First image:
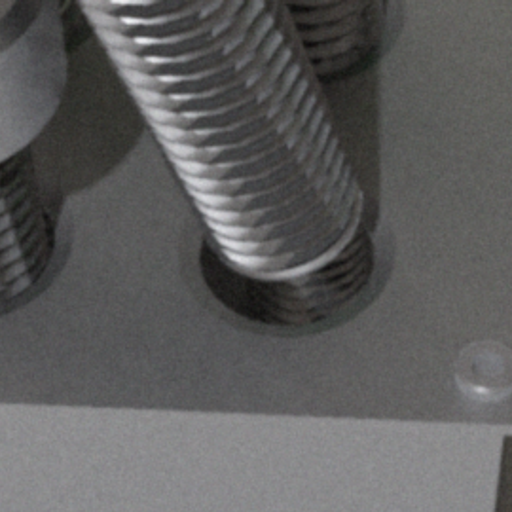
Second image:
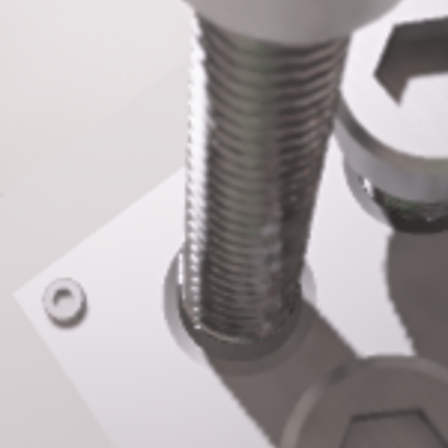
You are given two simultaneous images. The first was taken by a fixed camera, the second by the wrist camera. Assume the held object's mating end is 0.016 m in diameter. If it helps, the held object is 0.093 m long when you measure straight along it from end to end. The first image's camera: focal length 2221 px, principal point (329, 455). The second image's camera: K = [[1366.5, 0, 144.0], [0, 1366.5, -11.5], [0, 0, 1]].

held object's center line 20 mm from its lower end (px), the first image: (228, 95)
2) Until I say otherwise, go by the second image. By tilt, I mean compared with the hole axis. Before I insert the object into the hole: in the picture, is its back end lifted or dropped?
Lifted
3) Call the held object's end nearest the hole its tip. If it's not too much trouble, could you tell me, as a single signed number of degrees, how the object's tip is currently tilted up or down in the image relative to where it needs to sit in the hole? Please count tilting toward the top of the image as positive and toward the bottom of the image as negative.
-12°
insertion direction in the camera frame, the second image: [0.14, 0.40, 0.91]
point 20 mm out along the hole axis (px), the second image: (226, 265)
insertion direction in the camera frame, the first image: [0.00, 0.53, 0.85]
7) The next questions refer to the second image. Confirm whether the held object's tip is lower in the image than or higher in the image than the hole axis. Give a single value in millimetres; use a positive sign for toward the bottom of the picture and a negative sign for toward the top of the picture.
0.2
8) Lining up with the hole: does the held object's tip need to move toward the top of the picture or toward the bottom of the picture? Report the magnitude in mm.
up, 0.2 mm
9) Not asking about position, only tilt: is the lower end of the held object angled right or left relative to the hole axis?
left
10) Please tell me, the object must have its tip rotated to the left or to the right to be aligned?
To the right.
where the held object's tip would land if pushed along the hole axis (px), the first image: (286, 246)
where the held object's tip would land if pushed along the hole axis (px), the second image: (240, 297)
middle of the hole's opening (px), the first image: (286, 248)
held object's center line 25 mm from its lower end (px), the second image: (249, 205)
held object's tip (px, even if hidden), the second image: (237, 290)
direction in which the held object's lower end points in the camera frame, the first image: [0.24, 0.44, 0.87]
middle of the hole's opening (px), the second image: (239, 296)
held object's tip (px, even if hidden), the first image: (285, 214)
